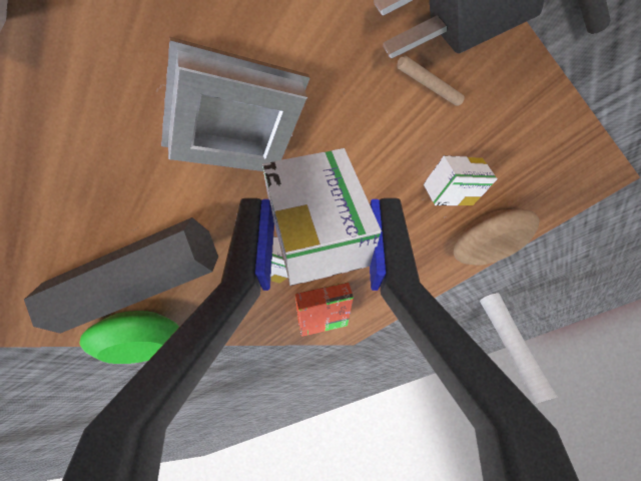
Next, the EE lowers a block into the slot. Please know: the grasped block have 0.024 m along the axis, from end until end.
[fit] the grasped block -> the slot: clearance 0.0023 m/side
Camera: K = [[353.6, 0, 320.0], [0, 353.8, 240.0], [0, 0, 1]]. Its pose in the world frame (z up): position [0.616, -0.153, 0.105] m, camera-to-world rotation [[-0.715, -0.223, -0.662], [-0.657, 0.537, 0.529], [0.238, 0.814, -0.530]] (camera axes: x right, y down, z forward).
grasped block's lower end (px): (304, 177)
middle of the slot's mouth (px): (236, 130)
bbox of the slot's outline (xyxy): [193, 96, 280, 157]
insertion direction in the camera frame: [-0.24, -0.81, 0.53]
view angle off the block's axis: 49°
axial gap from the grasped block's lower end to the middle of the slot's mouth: 36 mm
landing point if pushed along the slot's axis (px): (278, 89)
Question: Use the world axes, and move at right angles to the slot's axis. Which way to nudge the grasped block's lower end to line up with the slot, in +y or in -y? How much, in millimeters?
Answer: 19 mm +y
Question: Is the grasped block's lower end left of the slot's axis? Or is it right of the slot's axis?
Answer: right
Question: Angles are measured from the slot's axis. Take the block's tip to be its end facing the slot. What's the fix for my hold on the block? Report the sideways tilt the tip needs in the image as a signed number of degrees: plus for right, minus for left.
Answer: 2°
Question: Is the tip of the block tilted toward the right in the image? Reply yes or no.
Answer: no
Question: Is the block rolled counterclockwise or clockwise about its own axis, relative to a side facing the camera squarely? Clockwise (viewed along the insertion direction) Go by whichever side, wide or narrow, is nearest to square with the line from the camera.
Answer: clockwise
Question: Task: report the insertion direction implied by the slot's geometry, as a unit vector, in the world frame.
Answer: [0.00, 0.00, -1.00]
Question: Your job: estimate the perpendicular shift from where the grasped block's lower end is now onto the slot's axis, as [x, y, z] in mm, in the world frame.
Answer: [2.8, 18.8, 0.0]
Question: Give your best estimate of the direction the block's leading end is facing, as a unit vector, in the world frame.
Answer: [0.03, 0.01, -1.00]
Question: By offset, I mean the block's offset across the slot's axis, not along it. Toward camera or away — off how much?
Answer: 11 mm toward the camera.
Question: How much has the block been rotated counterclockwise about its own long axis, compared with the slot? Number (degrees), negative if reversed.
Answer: 23
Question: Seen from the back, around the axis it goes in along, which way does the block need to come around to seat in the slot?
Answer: Clockwise
